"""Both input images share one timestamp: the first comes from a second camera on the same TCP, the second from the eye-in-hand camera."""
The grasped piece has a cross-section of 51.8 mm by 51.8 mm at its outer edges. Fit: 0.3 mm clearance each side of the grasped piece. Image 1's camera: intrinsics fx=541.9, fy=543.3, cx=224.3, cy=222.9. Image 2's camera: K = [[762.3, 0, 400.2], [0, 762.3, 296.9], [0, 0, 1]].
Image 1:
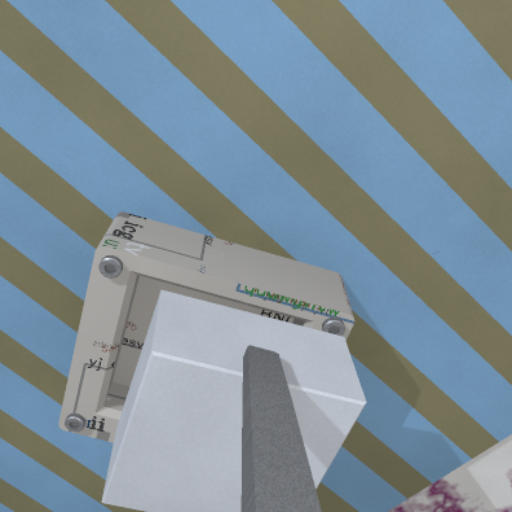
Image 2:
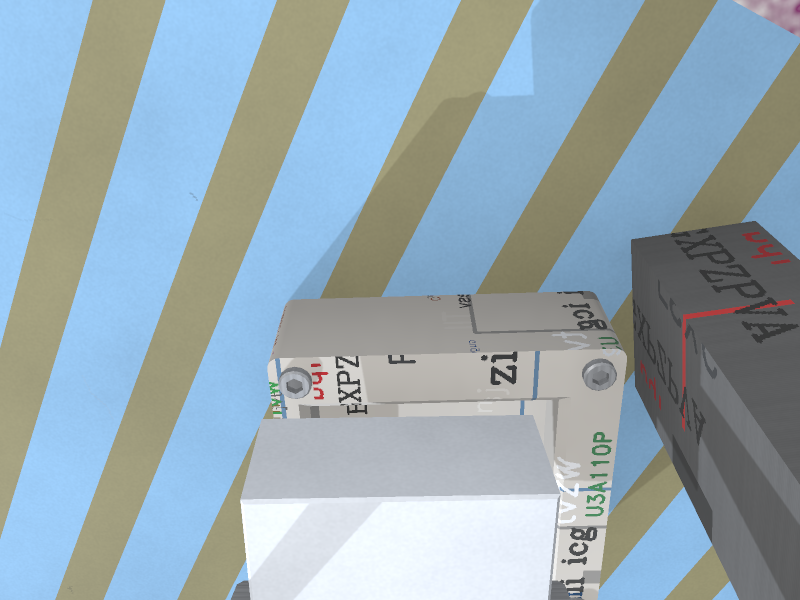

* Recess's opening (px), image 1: (198, 370)
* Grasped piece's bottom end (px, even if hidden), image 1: (225, 383)
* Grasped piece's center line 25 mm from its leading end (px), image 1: (227, 455)
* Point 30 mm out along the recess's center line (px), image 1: (188, 443)
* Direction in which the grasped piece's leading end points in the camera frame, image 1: [-0.02, -0.44, 0.90]
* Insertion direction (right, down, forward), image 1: [0.05, -0.40, 0.92]
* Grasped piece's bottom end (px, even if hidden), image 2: (398, 524)
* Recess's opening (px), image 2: (435, 504)
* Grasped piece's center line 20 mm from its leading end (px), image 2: (400, 597)
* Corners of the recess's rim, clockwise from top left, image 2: (308, 411), (560, 405), (546, 585), (327, 590)
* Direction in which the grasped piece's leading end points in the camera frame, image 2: [-0.03, -0.39, 0.92]
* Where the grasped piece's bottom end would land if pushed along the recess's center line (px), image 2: (398, 481)
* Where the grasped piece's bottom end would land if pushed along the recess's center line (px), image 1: (227, 355)
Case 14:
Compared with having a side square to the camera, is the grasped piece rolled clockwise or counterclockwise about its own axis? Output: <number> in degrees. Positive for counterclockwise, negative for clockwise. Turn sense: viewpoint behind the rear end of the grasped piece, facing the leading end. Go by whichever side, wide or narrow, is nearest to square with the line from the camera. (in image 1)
-19
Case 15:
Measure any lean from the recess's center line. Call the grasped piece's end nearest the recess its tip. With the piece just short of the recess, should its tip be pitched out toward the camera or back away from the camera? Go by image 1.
Back away from the camera
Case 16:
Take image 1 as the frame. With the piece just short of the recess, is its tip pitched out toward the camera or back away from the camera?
Out toward the camera
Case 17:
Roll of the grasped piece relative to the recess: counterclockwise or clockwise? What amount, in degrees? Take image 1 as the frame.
Clockwise, 2 degrees
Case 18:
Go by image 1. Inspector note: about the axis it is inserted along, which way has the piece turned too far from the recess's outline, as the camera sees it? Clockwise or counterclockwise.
clockwise
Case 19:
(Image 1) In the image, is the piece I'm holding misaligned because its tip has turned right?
No
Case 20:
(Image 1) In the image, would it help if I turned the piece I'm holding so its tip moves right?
Yes
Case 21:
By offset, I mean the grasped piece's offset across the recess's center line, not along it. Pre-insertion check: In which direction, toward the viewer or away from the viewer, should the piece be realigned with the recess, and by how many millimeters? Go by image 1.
Away from the viewer, 7 mm
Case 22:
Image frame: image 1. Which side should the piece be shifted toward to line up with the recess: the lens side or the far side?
the far side
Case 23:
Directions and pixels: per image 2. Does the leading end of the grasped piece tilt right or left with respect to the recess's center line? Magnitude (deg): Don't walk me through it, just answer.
Left, 2 degrees
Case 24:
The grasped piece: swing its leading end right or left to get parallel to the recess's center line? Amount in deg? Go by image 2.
Right, 2 degrees
